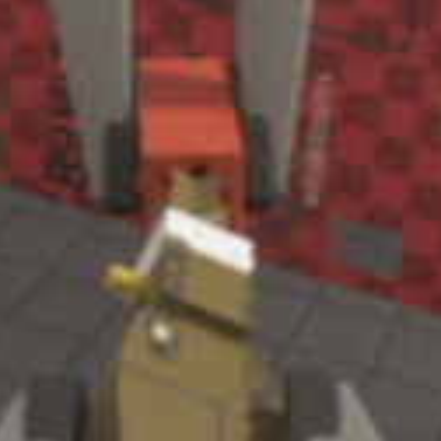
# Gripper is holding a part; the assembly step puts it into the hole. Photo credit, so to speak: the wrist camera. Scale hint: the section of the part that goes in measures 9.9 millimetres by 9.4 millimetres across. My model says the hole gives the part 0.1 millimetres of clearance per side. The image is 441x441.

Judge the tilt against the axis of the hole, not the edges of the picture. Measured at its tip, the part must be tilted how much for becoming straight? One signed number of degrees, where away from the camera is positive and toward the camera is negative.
+5°
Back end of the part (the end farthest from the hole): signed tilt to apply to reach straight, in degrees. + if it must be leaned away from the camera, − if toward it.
-5°
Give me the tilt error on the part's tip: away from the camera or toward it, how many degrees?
Toward the camera, 5°
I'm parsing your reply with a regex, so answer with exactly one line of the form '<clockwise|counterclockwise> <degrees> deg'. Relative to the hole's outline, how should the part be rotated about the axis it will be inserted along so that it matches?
counterclockwise 27 deg
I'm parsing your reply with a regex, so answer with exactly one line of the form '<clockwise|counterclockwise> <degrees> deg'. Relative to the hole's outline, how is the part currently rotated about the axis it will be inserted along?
clockwise 27 deg
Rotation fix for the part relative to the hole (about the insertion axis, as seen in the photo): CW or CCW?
CCW
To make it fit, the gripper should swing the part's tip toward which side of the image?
Left
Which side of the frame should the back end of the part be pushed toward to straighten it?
Right
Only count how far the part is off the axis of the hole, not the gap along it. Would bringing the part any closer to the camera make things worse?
Yes
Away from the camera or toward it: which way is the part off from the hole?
toward
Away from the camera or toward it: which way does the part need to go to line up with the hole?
away
